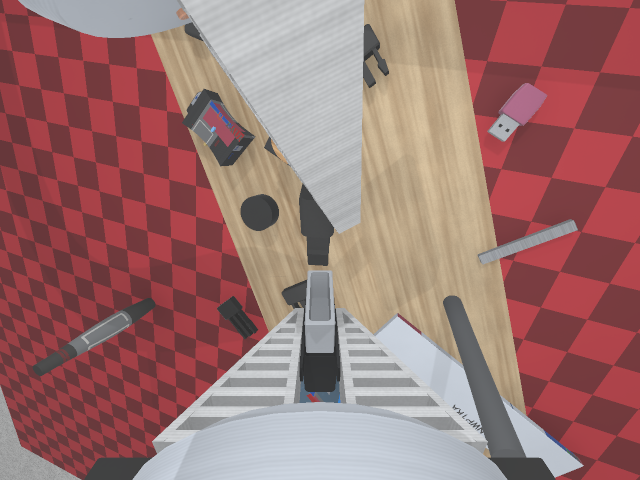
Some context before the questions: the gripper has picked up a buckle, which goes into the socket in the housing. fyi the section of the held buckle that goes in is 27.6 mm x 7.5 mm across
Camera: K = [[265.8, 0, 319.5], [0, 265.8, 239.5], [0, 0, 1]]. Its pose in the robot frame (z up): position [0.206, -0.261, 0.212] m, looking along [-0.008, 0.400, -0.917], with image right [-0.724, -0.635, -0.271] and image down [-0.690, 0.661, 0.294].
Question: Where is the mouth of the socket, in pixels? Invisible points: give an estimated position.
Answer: (319, 293)
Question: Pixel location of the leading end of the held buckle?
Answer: (320, 241)
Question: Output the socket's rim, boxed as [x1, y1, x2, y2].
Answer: [308, 271, 331, 320]
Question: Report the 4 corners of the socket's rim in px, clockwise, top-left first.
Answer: (310, 271), (329, 271), (331, 320), (308, 320)
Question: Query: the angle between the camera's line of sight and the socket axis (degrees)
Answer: 46 degrees
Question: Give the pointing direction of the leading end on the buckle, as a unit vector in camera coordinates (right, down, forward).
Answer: [0.00, 0.71, 0.70]
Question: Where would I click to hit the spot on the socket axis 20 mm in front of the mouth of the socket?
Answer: (319, 255)
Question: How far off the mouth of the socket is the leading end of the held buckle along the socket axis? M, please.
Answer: 0.0214 m
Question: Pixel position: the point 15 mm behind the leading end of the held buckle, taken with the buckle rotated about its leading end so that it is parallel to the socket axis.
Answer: (320, 207)
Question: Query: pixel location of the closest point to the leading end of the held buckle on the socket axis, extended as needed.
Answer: (319, 252)
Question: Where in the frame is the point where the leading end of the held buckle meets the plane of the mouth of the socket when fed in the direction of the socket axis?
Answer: (320, 281)
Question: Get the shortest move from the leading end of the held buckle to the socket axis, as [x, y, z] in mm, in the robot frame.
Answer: [-2.6, 0.3, 7.0]
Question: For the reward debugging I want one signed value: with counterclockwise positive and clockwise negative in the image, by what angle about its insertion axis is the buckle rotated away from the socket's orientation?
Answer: -5°
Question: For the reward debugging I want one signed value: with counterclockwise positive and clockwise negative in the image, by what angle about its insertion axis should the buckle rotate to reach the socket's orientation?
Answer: 5°
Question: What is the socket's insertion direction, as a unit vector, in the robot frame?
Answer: [-0.58, 0.77, -0.25]
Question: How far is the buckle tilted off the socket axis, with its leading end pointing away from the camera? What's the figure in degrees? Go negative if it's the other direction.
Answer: 12
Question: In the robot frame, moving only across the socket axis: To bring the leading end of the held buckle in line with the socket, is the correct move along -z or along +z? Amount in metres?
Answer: +z, 0.0070 m
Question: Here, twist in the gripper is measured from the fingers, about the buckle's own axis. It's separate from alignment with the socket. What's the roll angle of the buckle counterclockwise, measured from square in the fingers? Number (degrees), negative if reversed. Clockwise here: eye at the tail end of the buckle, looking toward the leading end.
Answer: -20
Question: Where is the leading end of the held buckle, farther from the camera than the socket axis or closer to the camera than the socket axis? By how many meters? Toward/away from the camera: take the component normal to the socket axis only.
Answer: farther, 0.0075 m
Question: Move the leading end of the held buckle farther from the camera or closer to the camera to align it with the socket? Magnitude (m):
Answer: closer, 0.0075 m
